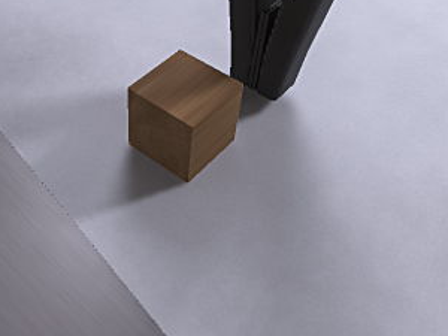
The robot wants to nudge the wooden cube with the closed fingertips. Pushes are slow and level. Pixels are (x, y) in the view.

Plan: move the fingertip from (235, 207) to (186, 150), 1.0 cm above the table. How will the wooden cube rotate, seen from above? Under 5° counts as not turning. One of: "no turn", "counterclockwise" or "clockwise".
clockwise
